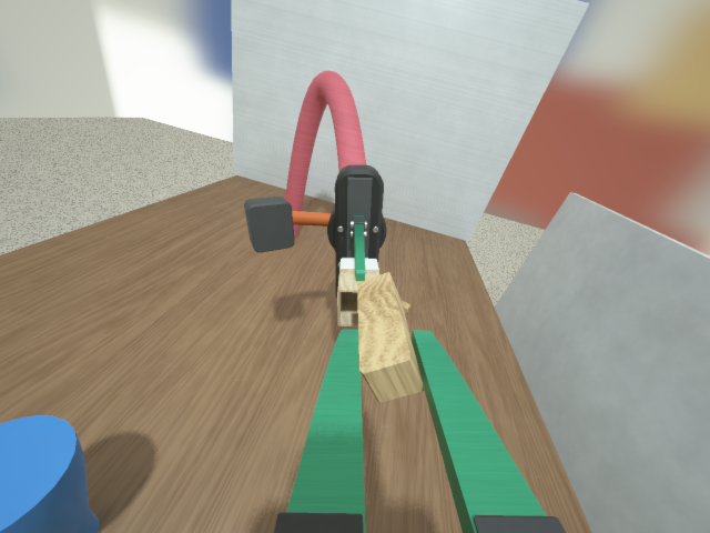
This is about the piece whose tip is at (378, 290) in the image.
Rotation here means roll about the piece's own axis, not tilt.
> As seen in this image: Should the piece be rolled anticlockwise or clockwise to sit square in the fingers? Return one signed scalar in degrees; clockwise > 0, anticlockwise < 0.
24
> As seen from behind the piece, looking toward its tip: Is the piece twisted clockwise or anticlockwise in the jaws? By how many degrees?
anticlockwise, 24°
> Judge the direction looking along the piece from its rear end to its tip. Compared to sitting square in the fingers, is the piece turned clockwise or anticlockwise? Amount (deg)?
anticlockwise, 24°
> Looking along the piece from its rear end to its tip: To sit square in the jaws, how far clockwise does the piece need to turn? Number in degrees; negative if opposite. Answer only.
24
